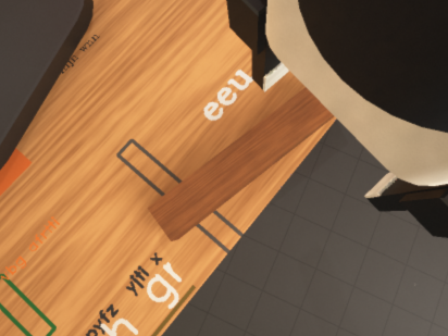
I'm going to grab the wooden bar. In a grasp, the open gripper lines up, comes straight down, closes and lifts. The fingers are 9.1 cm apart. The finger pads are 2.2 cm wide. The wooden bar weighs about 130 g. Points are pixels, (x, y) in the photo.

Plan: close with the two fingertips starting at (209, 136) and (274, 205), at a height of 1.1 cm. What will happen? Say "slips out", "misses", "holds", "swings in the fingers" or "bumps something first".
holds
